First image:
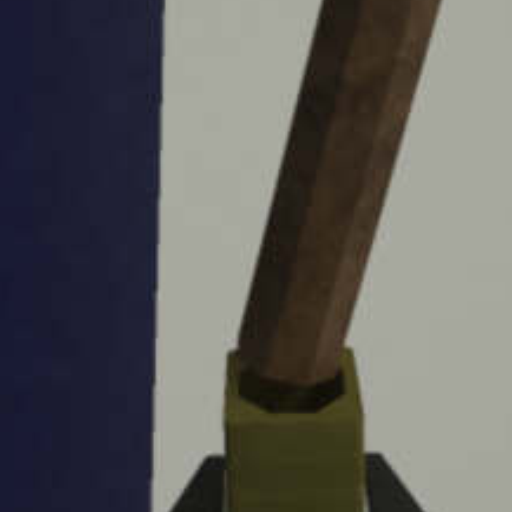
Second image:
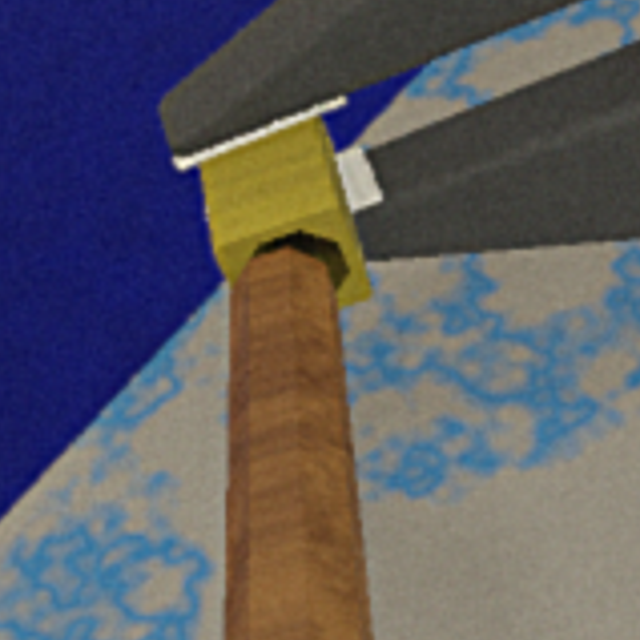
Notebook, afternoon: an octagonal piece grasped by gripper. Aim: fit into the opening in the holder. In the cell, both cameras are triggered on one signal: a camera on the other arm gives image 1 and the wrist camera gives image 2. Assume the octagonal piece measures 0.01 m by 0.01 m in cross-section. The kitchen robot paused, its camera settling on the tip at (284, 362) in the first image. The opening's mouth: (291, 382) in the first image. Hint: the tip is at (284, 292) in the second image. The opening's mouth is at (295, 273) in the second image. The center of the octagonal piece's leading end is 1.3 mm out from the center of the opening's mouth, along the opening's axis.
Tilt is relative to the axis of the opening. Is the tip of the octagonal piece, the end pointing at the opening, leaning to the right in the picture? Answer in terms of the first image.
No
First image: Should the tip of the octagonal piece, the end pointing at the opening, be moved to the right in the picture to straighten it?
Yes
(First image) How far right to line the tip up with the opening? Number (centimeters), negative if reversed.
0.1
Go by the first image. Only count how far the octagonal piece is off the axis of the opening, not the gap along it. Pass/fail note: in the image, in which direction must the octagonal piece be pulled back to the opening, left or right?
Right
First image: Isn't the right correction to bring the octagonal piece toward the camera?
Yes
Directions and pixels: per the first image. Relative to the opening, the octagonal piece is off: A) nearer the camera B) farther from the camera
B
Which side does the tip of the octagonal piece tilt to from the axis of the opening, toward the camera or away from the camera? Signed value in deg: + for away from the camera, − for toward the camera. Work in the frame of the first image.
-2
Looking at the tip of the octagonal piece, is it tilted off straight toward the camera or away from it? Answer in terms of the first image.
Toward
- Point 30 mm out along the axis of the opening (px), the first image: (284, 94)
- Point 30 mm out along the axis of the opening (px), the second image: (345, 500)
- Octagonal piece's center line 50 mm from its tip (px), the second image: (298, 617)
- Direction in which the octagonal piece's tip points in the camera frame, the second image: [-0.01, -0.38, 0.93]
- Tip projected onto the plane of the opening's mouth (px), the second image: (282, 283)
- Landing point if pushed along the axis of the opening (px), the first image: (284, 373)
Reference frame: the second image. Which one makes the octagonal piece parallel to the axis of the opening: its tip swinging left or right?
Left
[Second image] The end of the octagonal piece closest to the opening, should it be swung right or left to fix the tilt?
It should be swung left.
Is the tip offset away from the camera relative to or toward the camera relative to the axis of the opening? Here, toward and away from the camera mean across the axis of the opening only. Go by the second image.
Away
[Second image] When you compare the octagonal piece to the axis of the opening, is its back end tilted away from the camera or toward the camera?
Toward
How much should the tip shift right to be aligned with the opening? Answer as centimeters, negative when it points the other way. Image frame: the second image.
0.1
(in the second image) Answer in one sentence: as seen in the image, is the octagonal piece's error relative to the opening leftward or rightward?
Its error is leftward.
